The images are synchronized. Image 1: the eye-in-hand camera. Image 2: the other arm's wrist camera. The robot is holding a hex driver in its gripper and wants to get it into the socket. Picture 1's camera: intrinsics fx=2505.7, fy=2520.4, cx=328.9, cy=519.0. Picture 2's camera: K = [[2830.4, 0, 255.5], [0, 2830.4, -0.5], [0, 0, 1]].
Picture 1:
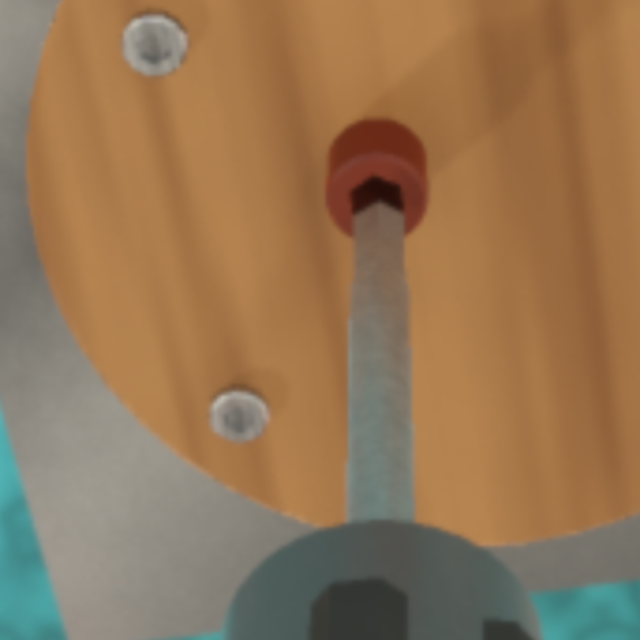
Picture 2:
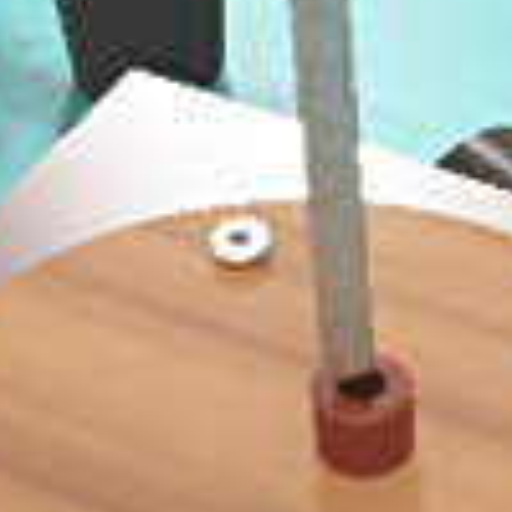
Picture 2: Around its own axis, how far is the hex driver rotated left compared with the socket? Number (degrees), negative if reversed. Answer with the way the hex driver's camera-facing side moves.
+9

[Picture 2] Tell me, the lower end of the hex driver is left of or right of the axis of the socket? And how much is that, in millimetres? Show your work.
Tip at (347, 361), socket at (361, 383)
Gap along the axis ≈ 1.9 mm
Pushed straight in, it lands at (348, 379)
Its miss has a component of 12.0 px left
Scale that way ≈ 12.73 px/mm
Offset = 12.0 / 12.73 = 0.9 mm
=> 0.9 mm left

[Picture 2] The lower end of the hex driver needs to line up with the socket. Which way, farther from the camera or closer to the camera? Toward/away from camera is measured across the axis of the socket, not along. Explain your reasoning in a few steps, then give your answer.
Picture 2: tip at (347, 361), socket at (361, 383)
Picture 1: tip at (379, 226), socket at (376, 201)
Let g be the gap along the axis, d the offset away from picture 2's camera, and s the offset to the right in picture 2
s ≈ -0.9 mm
In picture 2 it looks 1.8 mm out along the axis: 0.73 g + 0.68 d = 1.8
In picture 1 it looks 0.2 mm across the axis (right is positive): -0.74 d - 0.67 s = 0.2
Solving: g = 2.0 mm, d = 0.5 mm
=> closer
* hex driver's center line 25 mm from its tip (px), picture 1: (380, 403)
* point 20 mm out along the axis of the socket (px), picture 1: (376, 336)
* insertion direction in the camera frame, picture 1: [0.02, -0.58, 0.81]
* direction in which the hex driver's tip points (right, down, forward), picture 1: [0.01, -0.59, 0.81]
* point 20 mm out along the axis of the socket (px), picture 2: (347, 185)
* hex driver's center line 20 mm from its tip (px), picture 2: (331, 161)
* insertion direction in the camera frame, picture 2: [0.07, 0.82, 0.57]
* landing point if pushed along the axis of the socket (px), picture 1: (379, 214)
